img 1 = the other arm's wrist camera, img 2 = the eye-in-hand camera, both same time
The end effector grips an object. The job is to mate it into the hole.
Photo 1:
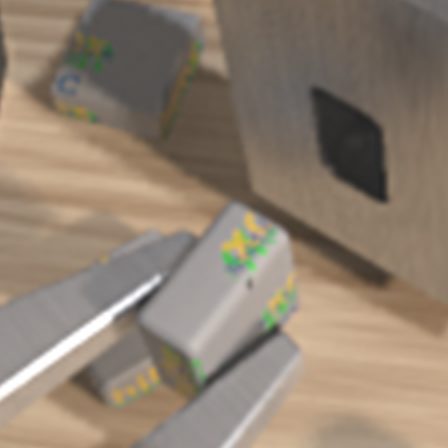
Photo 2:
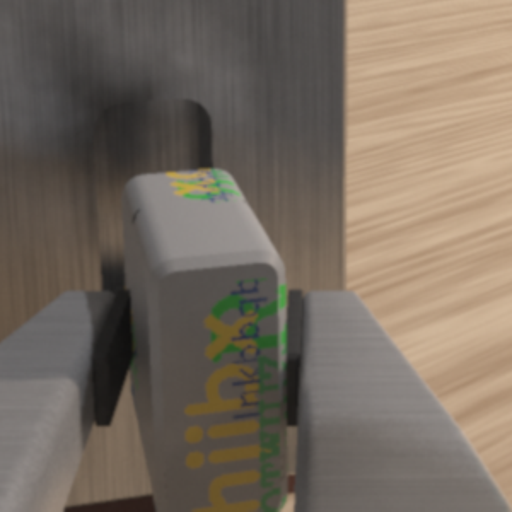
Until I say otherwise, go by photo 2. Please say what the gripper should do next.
It's lined up and straight, so guide it straight in.
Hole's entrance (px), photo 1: (350, 147)
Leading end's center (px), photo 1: (267, 252)
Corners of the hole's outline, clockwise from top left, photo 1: (307, 80), (383, 122), (390, 210), (320, 170)
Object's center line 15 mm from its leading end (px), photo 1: (219, 313)
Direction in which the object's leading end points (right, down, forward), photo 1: [0.57, -0.68, 0.46]
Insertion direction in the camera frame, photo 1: [0.57, -0.68, 0.46]
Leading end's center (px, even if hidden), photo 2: (181, 287)
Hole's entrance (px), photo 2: (156, 212)
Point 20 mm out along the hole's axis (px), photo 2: (175, 265)
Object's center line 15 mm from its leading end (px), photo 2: (200, 341)
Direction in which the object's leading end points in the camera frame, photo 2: [-0.26, -0.25, 0.93]
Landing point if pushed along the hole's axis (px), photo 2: (156, 214)
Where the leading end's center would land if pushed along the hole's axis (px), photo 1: (349, 147)
